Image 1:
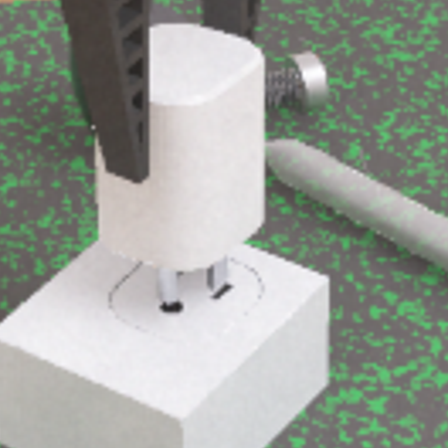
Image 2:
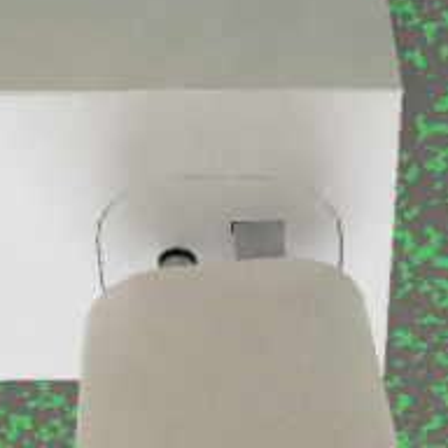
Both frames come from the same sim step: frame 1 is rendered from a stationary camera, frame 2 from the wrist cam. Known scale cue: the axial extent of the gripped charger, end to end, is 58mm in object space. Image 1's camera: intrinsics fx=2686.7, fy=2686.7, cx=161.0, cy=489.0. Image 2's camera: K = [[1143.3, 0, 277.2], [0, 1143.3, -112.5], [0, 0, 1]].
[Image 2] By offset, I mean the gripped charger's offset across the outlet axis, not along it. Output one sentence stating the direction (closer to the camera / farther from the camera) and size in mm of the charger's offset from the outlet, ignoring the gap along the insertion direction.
The charger is 1.0 mm closer to the camera.
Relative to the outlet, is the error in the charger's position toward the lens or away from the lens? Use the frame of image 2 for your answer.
Toward the lens
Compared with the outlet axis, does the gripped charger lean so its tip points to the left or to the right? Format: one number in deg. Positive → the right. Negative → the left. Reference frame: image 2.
-5
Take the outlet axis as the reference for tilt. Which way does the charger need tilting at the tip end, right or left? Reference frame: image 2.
Right
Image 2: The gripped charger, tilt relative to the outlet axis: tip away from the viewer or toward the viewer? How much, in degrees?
Away, 4°
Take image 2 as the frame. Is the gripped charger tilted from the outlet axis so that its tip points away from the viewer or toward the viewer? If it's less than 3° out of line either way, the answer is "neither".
Away
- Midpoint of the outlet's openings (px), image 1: (186, 293)
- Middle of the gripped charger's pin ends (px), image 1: (182, 287)
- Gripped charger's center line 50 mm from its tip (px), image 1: (178, 92)
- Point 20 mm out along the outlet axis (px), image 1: (185, 223)
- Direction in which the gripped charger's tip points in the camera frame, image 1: [0.03, 0.81, 0.59]
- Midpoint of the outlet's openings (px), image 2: (220, 261)
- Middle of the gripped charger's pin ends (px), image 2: (220, 263)
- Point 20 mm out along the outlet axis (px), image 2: (215, 388)
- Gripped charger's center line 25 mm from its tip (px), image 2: (232, 418)
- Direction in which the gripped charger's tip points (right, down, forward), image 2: [-0.10, -0.42, 0.90]
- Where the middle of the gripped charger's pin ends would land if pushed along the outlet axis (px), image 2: (220, 256)
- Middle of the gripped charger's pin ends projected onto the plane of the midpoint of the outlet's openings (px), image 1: (182, 292)
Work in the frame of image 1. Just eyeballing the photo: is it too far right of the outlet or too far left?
It's too far left.
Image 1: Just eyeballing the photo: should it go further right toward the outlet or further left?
It should go further right.
